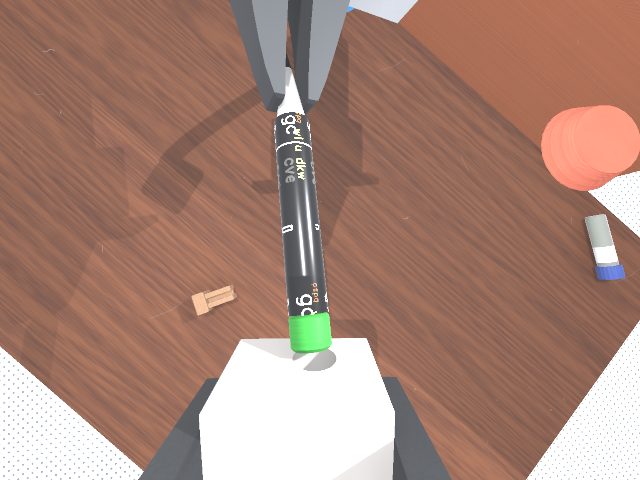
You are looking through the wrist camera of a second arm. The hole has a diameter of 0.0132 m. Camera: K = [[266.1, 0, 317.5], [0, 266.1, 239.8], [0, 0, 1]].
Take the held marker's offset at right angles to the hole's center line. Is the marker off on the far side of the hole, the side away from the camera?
Yes
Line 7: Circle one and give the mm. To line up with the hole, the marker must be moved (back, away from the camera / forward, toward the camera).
Forward, toward the camera, 2 mm
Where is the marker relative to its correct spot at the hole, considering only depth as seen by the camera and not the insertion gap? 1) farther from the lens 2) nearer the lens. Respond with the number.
1
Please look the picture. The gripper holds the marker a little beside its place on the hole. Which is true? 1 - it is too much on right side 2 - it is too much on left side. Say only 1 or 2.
2
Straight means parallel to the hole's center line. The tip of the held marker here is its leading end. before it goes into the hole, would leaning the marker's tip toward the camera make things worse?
yes
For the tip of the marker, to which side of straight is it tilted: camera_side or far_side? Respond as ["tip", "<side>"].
["tip", "camera_side"]
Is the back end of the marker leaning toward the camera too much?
No
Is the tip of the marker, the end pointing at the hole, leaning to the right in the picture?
Yes
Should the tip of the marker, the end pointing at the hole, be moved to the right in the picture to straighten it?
No
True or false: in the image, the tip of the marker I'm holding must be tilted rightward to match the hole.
False
